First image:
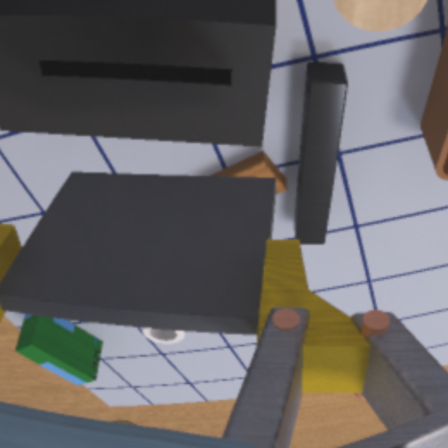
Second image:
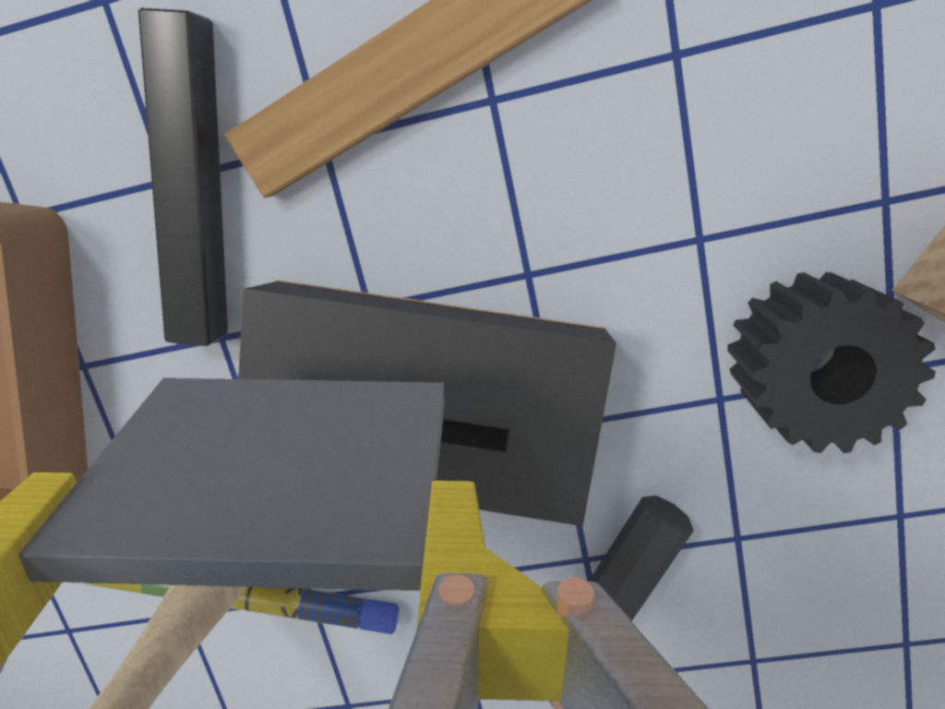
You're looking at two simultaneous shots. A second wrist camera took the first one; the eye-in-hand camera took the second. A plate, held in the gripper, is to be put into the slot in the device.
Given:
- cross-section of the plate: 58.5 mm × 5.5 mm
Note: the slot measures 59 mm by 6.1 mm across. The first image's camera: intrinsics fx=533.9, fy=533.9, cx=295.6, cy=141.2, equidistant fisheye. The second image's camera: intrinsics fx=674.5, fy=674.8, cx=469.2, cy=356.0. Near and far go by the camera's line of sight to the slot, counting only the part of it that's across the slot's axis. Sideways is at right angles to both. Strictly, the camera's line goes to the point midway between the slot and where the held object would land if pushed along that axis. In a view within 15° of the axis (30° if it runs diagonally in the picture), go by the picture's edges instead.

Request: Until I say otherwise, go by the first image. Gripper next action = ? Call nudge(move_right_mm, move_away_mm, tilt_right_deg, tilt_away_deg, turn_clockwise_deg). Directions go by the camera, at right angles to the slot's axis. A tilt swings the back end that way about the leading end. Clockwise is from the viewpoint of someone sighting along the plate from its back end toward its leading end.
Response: nudge(-17.5, -10.2, 9, 16, 6)
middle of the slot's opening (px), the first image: [132, 72]
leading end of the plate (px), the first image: [170, 182]
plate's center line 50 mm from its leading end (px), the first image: [119, 317]
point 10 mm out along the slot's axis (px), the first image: [125, 94]
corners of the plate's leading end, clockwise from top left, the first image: [72, 171], [276, 177], [276, 194], [75, 187]
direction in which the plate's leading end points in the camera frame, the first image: [0.02, -0.48, 0.88]
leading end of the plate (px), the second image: [304, 390]
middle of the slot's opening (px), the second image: [392, 423]
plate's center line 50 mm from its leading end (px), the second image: [223, 573]
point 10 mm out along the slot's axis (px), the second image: [385, 435]
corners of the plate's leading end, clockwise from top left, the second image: [163, 377], [443, 382], [444, 404], [169, 399]
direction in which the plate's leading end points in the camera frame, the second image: [0.02, -0.48, 0.88]
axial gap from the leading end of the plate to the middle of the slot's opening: 29 mm
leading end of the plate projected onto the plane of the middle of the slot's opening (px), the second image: [341, 362]
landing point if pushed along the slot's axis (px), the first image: [182, 109]

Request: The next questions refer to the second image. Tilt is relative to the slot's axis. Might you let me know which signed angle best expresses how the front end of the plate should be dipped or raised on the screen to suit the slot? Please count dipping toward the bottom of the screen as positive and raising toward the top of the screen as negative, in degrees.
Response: +18°

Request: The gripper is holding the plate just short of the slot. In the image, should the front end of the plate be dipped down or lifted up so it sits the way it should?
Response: down

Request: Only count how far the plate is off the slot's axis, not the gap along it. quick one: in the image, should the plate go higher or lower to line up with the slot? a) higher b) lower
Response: b
